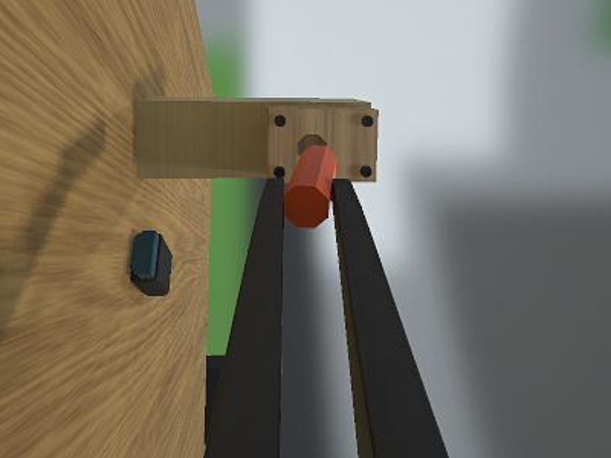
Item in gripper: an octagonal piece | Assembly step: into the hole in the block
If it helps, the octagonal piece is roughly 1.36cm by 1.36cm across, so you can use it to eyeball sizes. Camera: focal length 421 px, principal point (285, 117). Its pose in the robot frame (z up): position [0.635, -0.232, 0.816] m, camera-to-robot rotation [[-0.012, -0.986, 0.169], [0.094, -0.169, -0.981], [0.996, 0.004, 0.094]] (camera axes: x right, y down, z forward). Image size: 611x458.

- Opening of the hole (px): (311, 148)
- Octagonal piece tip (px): (318, 162)
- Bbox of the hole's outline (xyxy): [297, 134, 326, 163]
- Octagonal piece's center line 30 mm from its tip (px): (308, 196)
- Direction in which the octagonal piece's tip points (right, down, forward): [0.18, -0.25, 0.95]
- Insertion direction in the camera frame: [-0.09, -0.10, 0.99]
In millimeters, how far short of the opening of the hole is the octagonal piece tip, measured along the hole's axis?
Hard to tell from nearly end-on: roughly 28 to 49 mm. A side view would settle it.
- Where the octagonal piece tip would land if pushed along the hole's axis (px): (303, 144)
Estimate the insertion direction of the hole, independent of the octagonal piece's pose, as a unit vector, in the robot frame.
[0.26, -0.96, 0.00]
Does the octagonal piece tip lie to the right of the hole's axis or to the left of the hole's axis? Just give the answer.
Left
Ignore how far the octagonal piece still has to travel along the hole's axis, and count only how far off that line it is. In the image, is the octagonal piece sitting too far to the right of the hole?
No
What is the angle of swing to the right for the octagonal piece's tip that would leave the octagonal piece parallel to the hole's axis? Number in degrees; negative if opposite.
-15
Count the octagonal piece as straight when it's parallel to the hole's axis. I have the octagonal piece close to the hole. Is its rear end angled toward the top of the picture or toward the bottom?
Bottom
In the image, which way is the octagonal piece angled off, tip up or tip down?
Tip up
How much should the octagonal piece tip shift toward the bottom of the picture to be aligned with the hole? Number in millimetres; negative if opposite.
2.3
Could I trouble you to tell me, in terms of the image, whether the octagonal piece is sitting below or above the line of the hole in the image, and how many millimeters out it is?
Above, 2.3 mm
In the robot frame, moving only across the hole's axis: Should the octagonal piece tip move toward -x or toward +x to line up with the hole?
-x
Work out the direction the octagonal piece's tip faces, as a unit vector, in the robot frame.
[0.41, -0.88, 0.26]
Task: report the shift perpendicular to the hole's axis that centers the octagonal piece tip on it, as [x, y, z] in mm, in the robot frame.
[-2.1, -0.6, 4.2]
